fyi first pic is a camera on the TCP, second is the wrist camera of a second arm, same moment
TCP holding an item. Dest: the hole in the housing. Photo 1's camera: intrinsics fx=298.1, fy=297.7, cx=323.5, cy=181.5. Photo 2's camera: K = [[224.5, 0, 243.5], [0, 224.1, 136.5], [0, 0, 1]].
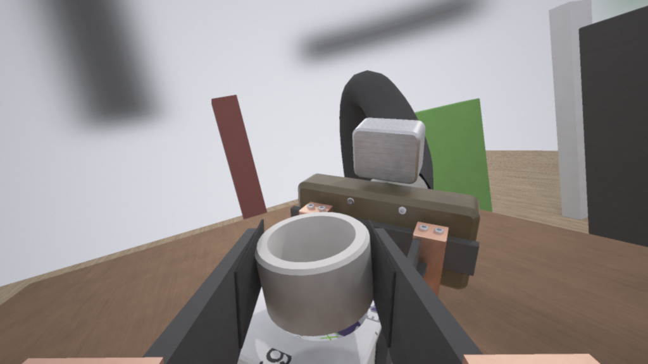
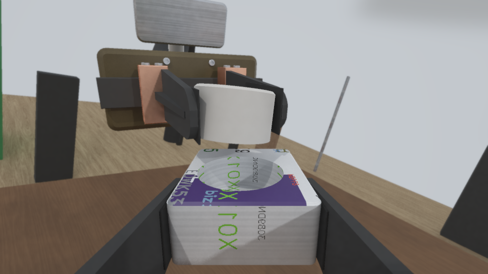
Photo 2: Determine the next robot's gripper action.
Tilt the item's back end 6 deg left and 5 deg closer to the camera, pivoting on its leading end. Shift the item 4.4 mm right and 10.5 mm closer to the camera. Then slide it straight in.
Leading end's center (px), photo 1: (319, 292)
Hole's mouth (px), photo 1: (319, 302)
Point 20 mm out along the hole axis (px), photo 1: (320, 258)
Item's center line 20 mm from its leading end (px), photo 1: (312, 243)
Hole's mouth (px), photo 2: (240, 170)
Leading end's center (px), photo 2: (230, 136)
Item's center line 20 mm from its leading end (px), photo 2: (234, 94)
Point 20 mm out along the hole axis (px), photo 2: (240, 127)
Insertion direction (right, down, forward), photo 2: [0.00, 0.97, 0.24]
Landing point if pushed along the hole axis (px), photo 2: (231, 162)
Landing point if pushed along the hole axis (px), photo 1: (319, 323)

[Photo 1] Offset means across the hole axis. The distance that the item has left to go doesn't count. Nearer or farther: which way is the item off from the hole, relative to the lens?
Nearer

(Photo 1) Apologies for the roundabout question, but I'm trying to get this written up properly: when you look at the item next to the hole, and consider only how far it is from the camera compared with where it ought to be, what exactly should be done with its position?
Move it farther from the camera
